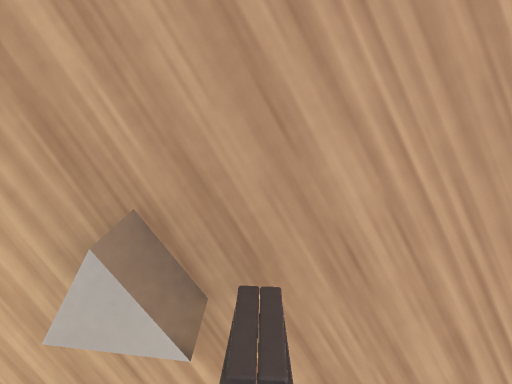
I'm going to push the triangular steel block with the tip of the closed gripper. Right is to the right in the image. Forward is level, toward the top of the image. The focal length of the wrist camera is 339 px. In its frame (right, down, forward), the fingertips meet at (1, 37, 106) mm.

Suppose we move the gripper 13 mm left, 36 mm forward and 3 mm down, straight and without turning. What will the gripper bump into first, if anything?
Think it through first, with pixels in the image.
Path of the gripper's tip: (259, 309) to (212, 195)
Height above the table: 14 mm to 11 mm
Nothing is in the way.
Answer: Nothing

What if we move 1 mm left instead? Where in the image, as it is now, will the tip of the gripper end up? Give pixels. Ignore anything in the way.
(254, 309)

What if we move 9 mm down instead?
(259, 294)

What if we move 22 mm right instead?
(330, 311)

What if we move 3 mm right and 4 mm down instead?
(268, 303)

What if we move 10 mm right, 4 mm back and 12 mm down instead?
(288, 299)
